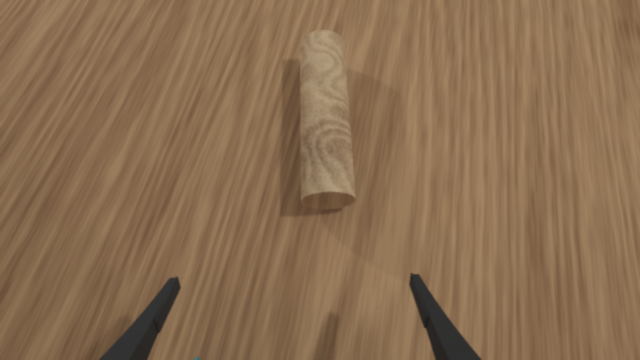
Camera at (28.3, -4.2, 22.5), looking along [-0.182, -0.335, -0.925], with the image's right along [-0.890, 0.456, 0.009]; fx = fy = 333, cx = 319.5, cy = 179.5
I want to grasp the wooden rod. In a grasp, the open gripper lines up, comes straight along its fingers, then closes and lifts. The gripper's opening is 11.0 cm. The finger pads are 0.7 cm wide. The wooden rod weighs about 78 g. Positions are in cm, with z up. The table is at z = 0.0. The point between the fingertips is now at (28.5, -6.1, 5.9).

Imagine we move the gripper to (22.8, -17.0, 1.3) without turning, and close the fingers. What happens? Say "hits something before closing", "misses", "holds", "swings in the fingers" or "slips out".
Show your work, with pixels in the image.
Open fingertips: (231, 116) and (378, 115)
Their height above the table: 1.3 cm
Way in: clear.
The fingers overlap it by 4.0 cm from their tips.
Width at the pads: 3.5 cm
Once gripped, the pads press on it head-on.
Weight: about 78 g
Center of mass: (325, 116)
The pads can hold that.
Answer: holds
